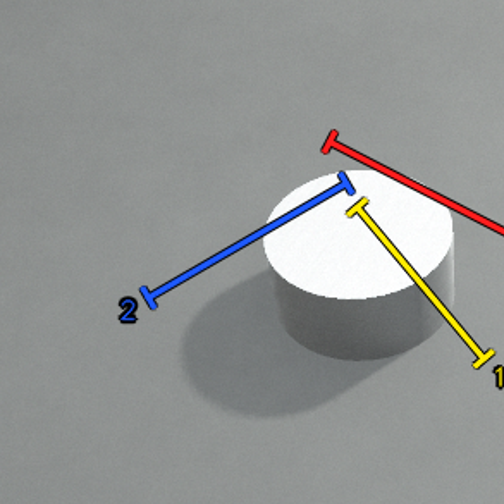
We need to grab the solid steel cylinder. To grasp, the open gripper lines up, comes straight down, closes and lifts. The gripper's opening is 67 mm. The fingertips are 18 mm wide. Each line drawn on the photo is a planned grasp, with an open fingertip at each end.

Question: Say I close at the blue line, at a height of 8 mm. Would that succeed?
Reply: No
